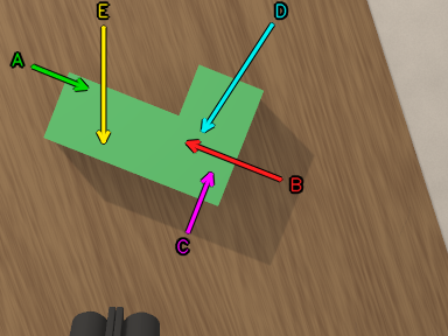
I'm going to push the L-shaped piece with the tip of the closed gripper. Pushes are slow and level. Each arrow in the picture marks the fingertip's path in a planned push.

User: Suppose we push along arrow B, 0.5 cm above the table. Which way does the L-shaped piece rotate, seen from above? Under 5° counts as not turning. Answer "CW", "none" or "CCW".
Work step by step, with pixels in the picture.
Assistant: The push goes from [280, 179] to [188, 142].
In the picture, it goes mostly left.
The center of mass is at [161, 132].
The push's line passes through the center of mass.
Pushing left, through the center of mass, slides it with almost no turn.
Answer: none
